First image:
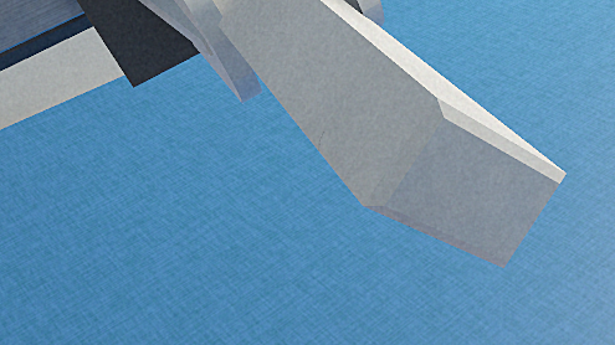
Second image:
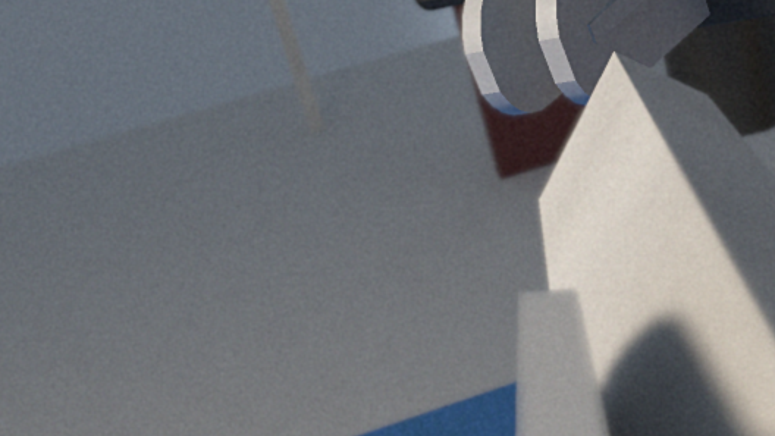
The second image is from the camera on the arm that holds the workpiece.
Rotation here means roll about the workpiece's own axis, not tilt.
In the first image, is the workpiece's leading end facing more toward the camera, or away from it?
Toward
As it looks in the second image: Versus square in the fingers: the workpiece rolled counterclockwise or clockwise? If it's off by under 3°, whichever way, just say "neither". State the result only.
Clockwise
